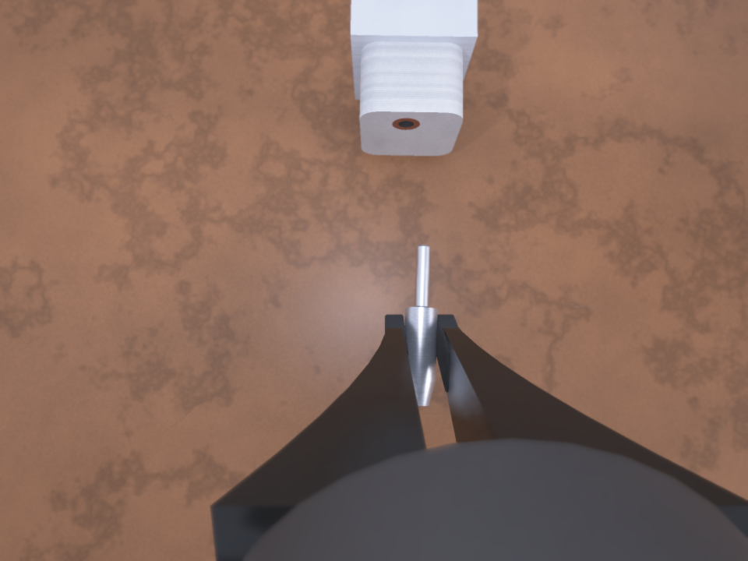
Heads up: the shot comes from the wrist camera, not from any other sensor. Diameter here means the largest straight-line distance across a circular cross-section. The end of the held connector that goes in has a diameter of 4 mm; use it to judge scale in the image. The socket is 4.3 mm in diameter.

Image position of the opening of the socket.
(406, 124)

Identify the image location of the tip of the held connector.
(423, 245)

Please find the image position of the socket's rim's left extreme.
(398, 124)

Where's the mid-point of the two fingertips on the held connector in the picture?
(419, 332)

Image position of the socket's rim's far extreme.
(406, 127)

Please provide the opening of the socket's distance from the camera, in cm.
15.9 cm

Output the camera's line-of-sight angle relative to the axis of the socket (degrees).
66

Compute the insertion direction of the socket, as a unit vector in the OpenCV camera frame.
[0.02, -0.99, 0.14]

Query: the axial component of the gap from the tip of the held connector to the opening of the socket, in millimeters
32.5

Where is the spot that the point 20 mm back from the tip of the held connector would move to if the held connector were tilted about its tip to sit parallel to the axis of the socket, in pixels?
(423, 315)

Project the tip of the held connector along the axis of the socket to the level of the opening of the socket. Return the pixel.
(424, 136)

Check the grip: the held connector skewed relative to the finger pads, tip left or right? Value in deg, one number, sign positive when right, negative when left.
3

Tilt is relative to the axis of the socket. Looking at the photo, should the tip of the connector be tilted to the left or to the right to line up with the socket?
To the left.

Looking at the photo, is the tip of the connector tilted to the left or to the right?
To the right.

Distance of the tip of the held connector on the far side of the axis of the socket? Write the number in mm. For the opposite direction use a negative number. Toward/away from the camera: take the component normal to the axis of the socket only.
8.6

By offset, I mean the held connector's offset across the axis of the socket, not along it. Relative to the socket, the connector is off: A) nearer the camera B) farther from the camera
B
